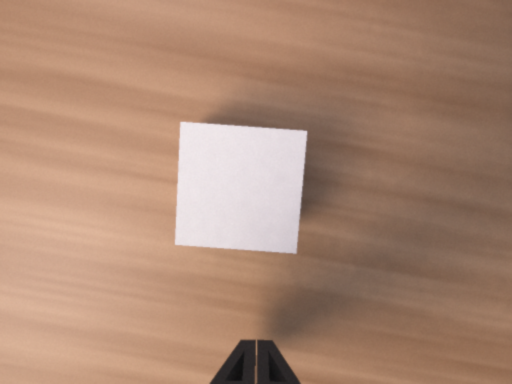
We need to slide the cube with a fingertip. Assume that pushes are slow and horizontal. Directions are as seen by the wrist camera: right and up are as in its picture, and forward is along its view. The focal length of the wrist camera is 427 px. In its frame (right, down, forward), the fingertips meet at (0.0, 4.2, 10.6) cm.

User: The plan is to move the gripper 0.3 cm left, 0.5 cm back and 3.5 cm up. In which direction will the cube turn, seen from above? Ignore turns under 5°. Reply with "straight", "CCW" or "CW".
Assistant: straight
